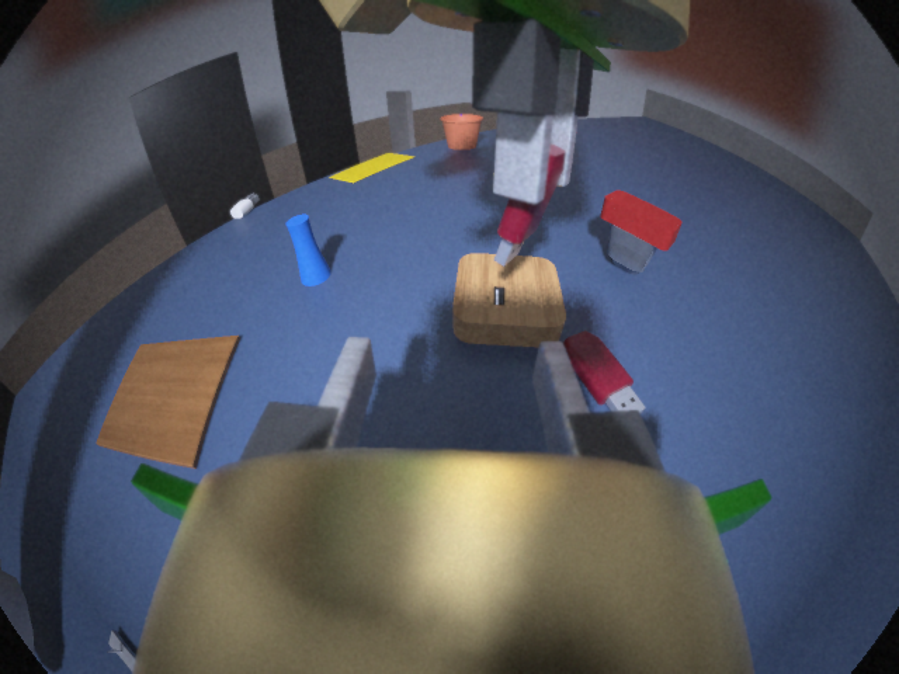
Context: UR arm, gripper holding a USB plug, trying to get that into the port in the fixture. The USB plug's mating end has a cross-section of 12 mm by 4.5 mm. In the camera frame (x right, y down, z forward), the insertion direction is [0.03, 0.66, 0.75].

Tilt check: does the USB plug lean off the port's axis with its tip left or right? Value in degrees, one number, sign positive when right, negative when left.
-14

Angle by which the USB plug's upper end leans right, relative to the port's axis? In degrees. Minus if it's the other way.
14

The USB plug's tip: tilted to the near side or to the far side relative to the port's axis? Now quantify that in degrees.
far side, 2°

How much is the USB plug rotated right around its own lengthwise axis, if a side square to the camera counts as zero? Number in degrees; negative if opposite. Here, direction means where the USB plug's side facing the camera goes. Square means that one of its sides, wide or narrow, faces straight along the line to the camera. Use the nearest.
-16

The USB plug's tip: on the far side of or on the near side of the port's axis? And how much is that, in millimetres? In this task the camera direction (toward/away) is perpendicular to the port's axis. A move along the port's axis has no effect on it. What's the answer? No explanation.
near side, 11.9 mm

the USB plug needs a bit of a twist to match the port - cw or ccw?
ccw
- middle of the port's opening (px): (499,295)
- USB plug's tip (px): (506,257)
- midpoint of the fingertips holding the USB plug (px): (534,188)
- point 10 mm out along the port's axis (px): (501,278)
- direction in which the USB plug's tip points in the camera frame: [-0.20, 0.59, 0.78]
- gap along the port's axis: 29.4 mm
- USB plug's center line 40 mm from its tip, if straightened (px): (514,151)
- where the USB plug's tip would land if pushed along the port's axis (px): (500,314)
